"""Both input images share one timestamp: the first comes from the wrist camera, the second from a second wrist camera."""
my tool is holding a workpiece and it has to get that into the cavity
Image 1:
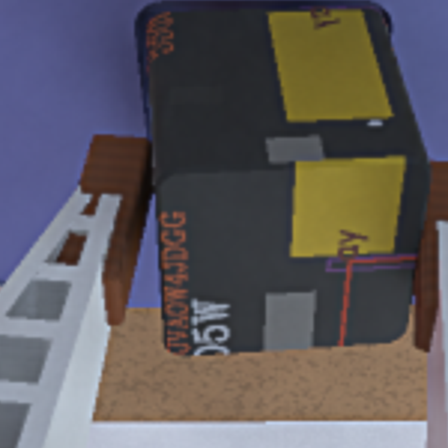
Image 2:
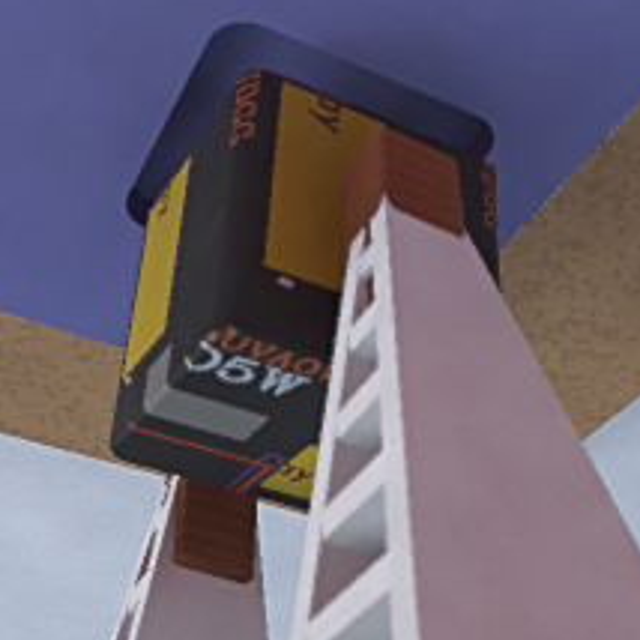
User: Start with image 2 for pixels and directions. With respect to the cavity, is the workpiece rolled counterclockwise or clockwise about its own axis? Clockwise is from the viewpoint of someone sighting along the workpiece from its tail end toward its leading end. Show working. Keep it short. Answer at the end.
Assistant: Across its leading end, its midline runs from [196, 147] to [425, 235]
Matched to the cavity, that would run from [194, 150] to [428, 233]
So it's rolled about 2° clockwise
Answer: clockwise
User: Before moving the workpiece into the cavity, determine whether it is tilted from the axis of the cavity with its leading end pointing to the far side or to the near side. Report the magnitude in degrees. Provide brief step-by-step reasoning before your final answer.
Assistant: If it were straight, the workpiece would be seen about 45° from end-on
It's seen about 51° from end-on
Its tail end leans 51 - 45 = 6° to the far side, so its leading end points to the near side
Answer: 6° to the near side
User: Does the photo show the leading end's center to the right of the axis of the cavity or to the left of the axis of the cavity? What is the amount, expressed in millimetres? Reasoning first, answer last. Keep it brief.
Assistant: Leading end at [315, 193], cavity at [303, 176]
Gap along the axis ≈ 2.1 mm
Pushed straight in, it lands at [316, 180]
Its miss has a component of 13.5 px right
Scale that way ≈ 8.6 px/mm
Offset = 13.5 / 8.6 = 1.6 mm
Answer: 1.6 mm right
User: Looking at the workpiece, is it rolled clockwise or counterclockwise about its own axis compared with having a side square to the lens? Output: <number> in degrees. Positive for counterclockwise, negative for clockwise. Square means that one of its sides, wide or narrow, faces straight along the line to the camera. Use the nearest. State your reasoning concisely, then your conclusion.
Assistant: Across its leading end, its midline runs from [196, 147] to [425, 235]
Square to the camera, that would run from [186, 183] to [445, 203]
So it's rolled about 26° clockwise
Answer: -26
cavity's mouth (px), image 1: [265, 104]
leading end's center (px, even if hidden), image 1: [264, 104]
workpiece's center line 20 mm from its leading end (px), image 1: [280, 199]
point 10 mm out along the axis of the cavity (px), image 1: [264, 150]
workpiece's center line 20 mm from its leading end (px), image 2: [305, 340]
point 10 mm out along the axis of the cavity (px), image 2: [299, 239]
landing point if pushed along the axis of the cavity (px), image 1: [264, 95]
